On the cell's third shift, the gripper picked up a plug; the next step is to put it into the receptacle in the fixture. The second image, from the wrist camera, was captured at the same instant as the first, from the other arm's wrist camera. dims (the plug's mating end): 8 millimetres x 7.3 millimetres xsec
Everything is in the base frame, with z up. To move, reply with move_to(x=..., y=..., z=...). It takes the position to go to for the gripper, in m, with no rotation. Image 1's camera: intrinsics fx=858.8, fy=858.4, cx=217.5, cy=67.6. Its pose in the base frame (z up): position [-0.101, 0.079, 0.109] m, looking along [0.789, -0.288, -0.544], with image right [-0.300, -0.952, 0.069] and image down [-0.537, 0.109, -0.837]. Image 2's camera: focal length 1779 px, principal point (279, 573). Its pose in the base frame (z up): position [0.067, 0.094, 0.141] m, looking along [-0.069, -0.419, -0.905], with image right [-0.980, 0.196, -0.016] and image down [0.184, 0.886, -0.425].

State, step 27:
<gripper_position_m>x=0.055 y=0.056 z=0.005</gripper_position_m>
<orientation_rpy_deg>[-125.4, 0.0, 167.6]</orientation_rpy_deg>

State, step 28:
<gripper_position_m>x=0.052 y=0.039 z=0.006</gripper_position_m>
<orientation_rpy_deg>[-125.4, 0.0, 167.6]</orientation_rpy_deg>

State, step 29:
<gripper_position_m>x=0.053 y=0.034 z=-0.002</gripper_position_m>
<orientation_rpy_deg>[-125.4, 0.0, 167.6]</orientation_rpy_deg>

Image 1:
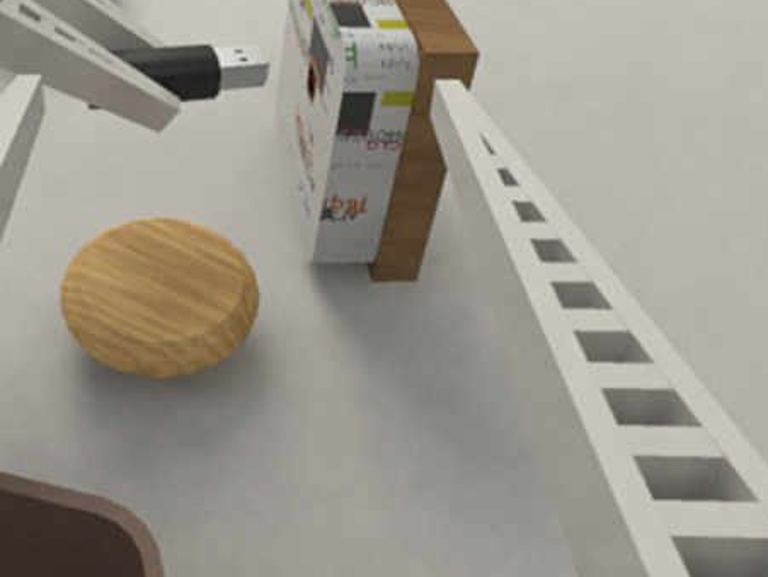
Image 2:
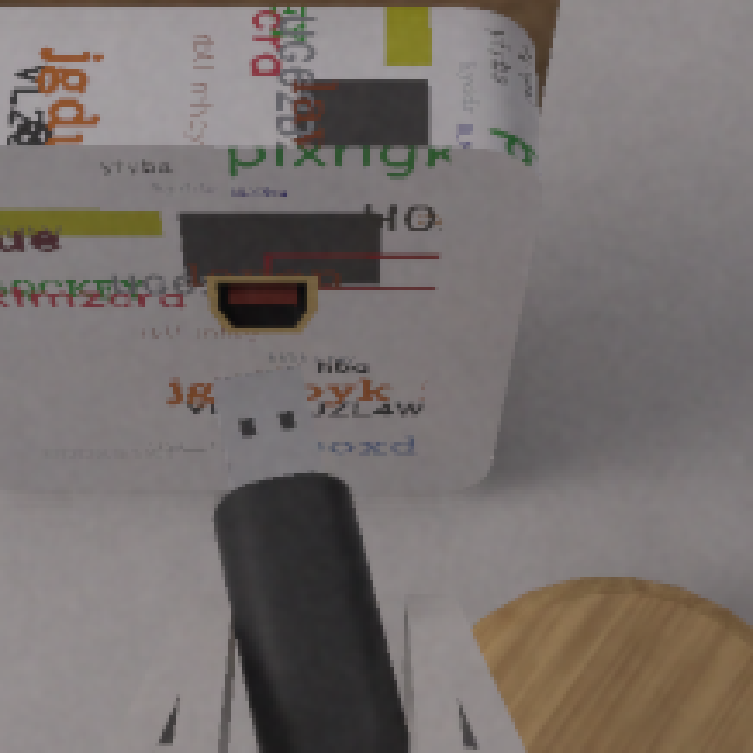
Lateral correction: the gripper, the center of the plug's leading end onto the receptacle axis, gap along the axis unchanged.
move_to(x=0.053, y=0.034, z=-0.006)
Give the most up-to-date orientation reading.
[-125.4, 0.0, 167.6]
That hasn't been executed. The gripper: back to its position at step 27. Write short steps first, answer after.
Now at x=0.053 y=0.034 z=-0.002
Move by x=0.002 y=0.022 z=0.007
x: 0.053 + 0.002 = 0.055
y: 0.034 + 0.022 = 0.056
z: -0.002 + 0.007 = 0.005
Answer: move_to(x=0.055, y=0.056, z=0.005)
